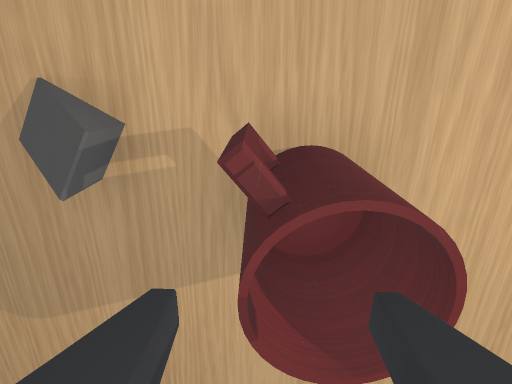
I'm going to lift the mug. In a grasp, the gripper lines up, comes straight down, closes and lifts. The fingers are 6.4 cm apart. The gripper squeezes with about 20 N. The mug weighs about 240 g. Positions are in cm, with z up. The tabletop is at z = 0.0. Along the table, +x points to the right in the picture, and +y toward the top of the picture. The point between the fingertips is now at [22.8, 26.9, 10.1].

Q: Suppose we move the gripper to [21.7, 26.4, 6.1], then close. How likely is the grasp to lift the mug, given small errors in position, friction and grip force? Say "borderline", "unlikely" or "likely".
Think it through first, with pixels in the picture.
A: Open fingertips: [178, 254] and [313, 256]
Their height above the table: 6.1 cm
Way in: clear.
The fingers overlap it by 3.4 cm from their tips.
Width at the pads: 0.4 cm
Once gripped, the pads press on it about 10° from head-on.
Weight: about 240 g
Center of mass: [312, 225], 3.5 cm horizontally from the middle of where it's gripped
The pads can hold that.
Answer: likely
